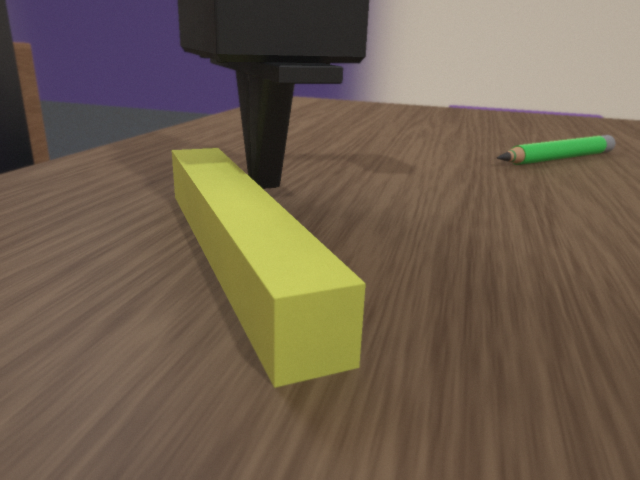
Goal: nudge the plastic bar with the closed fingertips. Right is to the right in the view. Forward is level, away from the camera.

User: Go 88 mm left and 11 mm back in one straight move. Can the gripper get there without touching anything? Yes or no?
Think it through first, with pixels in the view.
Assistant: Path of the gripper's tip: [264, 186] to [71, 186]
Height above the table: 9 mm to 9 mm
After 10 mm, a finger hits the plastic bar at [223, 152].
Answer: No
